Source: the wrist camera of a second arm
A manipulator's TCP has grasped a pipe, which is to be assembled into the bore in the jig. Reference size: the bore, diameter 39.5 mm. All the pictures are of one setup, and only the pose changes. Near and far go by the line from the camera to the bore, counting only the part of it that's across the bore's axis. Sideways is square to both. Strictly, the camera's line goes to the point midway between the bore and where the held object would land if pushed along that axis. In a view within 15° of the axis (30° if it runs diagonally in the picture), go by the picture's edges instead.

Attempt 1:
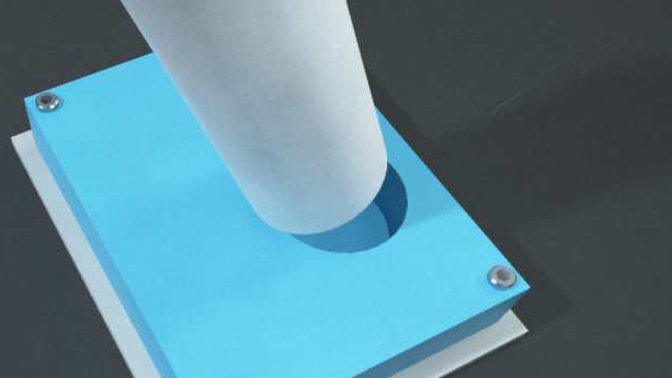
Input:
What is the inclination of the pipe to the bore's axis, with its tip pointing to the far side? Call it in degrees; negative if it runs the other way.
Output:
12
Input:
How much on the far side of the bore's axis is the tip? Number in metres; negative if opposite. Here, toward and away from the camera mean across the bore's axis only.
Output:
-0.0033
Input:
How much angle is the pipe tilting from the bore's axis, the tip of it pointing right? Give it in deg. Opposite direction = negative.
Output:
22
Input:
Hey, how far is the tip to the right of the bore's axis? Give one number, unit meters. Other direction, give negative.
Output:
-0.0076
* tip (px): (314, 171)
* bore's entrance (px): (336, 193)
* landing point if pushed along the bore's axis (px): (307, 194)

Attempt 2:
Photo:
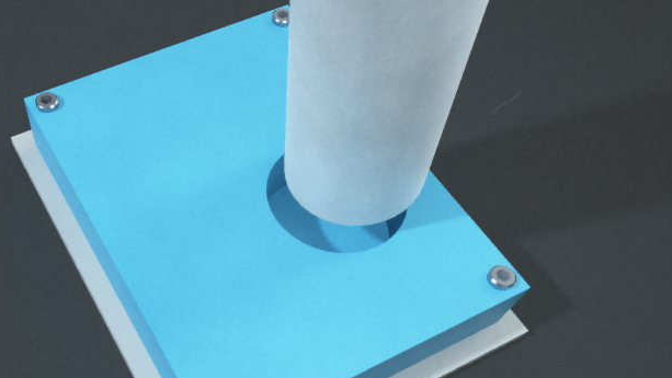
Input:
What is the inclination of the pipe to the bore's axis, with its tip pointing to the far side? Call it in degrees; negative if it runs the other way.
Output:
6
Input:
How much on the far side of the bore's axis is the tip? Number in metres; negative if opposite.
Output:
0.0043
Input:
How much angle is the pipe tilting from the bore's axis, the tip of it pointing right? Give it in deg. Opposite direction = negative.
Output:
6
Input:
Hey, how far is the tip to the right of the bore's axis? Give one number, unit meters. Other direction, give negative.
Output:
0.0019
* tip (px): (354, 166)
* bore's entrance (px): (336, 193)
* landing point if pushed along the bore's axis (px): (347, 184)

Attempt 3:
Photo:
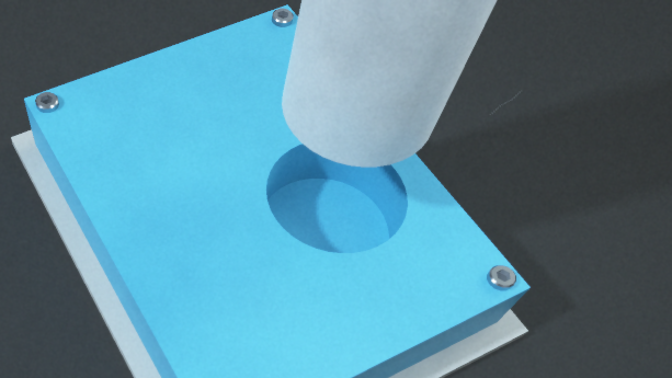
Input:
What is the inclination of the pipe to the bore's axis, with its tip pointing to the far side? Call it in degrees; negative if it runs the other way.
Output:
0
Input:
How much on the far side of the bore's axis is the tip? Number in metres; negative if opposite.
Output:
0.0048
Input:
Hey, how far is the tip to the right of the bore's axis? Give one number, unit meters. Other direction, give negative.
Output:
-0.0022
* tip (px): (357, 107)
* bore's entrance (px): (336, 193)
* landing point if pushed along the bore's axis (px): (333, 178)

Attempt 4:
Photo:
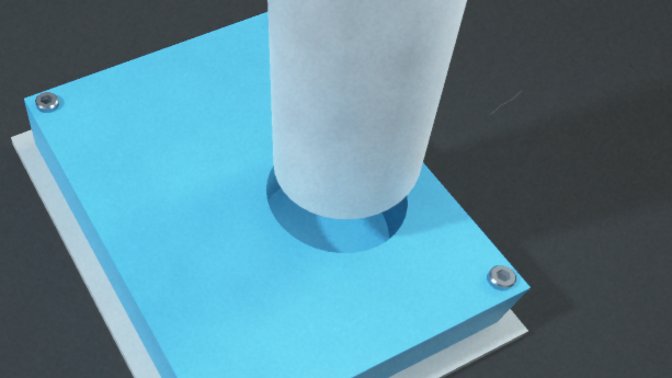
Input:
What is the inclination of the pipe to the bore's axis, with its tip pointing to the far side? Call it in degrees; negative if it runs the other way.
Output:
5
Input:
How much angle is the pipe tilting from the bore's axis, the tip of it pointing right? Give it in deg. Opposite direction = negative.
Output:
8
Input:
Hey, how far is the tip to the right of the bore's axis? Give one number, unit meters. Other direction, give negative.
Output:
-0.0007
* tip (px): (346, 159)
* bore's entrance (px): (336, 193)
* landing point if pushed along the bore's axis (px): (333, 193)

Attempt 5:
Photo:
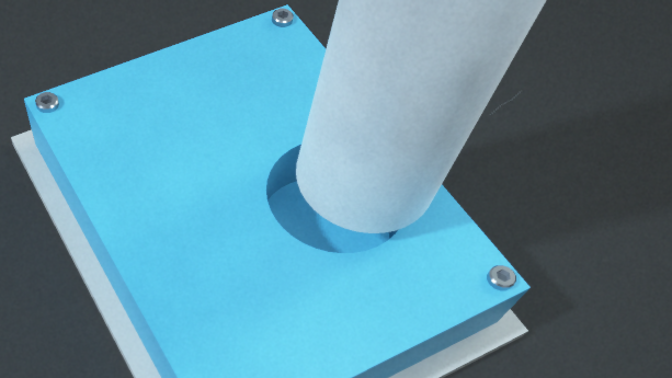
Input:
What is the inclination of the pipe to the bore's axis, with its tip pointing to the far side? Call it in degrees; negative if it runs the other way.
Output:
0
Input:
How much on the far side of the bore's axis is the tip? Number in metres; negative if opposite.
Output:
0.0037
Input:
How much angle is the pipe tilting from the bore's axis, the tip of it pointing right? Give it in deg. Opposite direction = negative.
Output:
0
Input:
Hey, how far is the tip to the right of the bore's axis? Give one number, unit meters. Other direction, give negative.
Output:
0.0055
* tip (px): (364, 176)
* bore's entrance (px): (336, 193)
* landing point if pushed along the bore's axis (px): (359, 190)
